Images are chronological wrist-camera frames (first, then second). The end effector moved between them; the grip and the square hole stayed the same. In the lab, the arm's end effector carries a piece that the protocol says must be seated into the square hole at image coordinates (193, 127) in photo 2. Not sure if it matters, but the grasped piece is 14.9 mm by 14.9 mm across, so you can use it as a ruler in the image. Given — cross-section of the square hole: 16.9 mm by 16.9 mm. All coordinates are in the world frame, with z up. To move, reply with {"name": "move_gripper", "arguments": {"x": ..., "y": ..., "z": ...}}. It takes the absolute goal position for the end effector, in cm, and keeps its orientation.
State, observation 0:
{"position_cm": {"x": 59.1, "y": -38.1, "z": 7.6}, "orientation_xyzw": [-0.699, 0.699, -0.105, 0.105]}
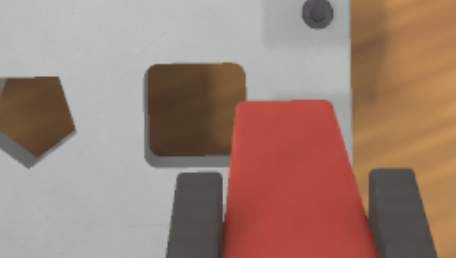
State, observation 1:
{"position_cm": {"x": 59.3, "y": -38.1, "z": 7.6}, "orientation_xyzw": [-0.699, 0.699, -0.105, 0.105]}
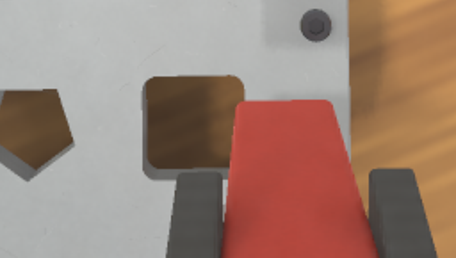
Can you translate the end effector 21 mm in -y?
{"name": "move_gripper", "arguments": {"x": 59.3, "y": -40.2, "z": 7.6}}

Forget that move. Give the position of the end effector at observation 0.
{"x": 59.1, "y": -38.1, "z": 7.6}

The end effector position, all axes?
{"x": 59.3, "y": -38.1, "z": 7.6}

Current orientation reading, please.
[-0.699, 0.699, -0.105, 0.105]
